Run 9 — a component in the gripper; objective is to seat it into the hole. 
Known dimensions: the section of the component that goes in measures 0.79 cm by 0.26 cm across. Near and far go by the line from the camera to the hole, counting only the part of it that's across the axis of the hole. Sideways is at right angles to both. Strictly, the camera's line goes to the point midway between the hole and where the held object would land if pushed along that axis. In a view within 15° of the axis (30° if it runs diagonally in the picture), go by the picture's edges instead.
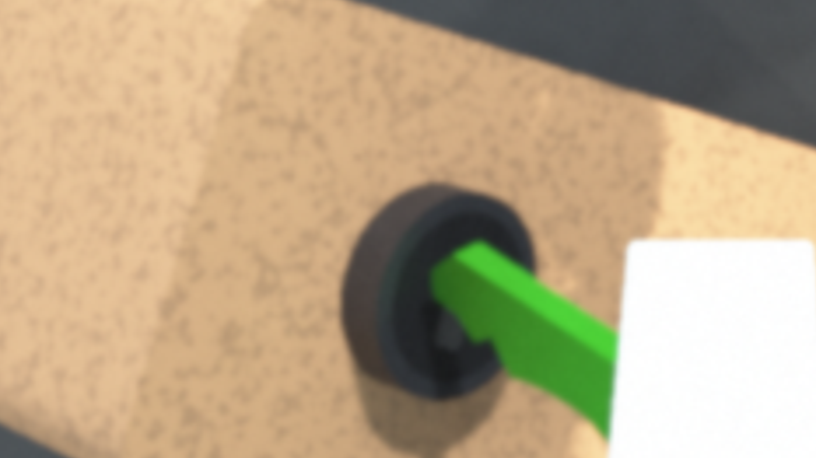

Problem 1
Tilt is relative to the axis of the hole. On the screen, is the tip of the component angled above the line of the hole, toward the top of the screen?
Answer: Yes
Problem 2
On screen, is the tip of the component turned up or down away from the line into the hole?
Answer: up
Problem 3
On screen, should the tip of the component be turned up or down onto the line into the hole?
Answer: down
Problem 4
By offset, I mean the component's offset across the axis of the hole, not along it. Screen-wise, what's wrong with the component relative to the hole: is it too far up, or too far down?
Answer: It's too far up on the screen.
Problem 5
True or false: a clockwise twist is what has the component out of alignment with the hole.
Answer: False
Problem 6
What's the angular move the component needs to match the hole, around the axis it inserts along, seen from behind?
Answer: 32.8 degrees clockwise
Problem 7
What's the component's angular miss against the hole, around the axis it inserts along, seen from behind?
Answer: 32.8 degrees counterclockwise
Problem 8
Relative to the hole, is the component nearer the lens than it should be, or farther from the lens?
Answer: Nearer
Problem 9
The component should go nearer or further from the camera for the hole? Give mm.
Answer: Further, 4.5 mm.
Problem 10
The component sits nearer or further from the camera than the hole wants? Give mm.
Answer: Nearer, 4.5 mm.
